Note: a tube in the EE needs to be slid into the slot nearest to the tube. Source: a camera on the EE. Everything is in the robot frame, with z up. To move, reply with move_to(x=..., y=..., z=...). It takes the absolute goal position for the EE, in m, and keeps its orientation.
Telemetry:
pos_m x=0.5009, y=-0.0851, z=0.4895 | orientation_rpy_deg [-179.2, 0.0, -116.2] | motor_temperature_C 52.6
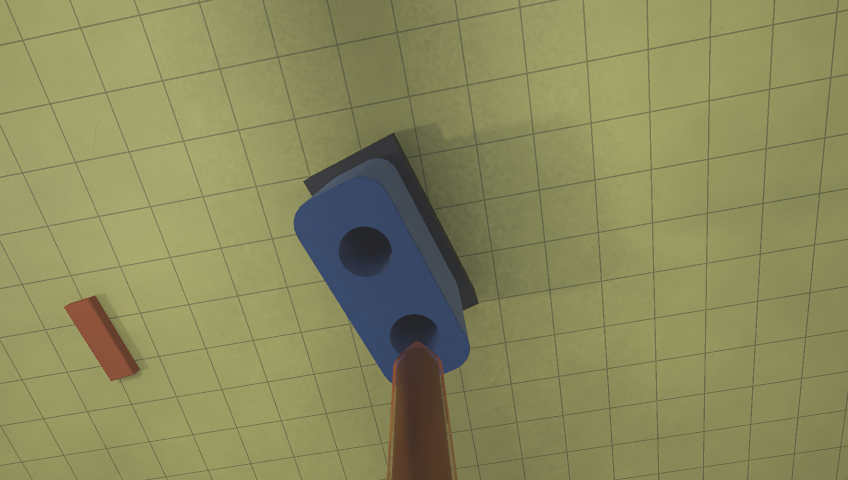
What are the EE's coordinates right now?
x=0.5009, y=-0.0851, z=0.4895

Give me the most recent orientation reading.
[-179.2, 0.0, -116.2]

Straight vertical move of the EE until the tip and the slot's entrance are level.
move_to(x=0.5009, y=-0.0851, z=0.4711)
